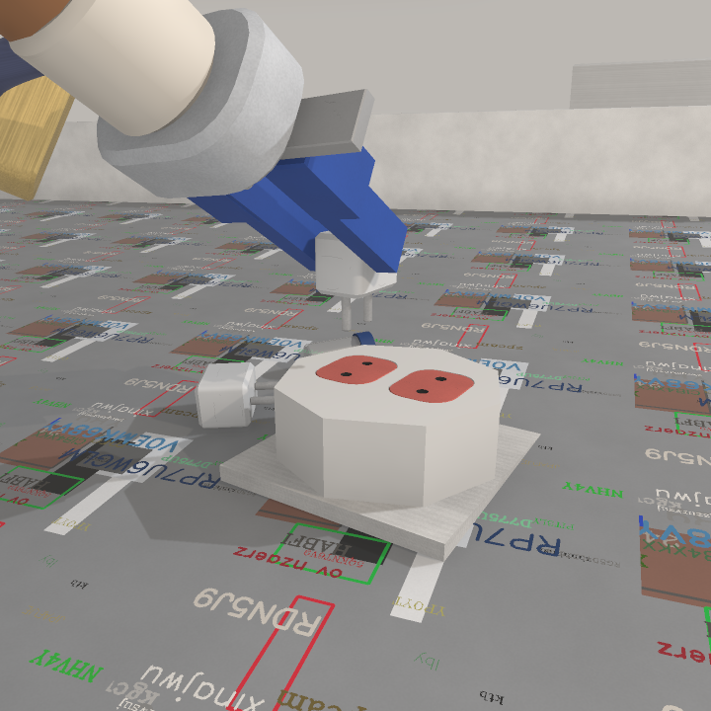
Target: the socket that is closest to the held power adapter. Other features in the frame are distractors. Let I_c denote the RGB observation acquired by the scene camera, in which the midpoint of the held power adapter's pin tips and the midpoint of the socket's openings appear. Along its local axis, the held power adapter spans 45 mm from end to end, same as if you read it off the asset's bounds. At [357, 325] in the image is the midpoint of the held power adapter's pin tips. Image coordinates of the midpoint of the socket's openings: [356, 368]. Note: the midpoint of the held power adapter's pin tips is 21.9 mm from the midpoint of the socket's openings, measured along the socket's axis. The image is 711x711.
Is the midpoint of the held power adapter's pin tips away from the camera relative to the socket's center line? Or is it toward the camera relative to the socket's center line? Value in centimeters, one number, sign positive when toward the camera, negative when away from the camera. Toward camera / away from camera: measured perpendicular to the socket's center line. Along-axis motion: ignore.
0.00
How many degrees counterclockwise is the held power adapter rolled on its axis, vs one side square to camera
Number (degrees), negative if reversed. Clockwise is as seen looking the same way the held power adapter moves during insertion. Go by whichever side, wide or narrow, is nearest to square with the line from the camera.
-33
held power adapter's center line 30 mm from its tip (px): [357, 263]
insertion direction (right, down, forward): [0.00, 0.95, 0.32]
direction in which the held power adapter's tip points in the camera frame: [0.00, 0.95, 0.31]
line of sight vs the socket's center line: 70 deg
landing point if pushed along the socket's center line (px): [357, 368]
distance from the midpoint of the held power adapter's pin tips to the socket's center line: 0.01 cm
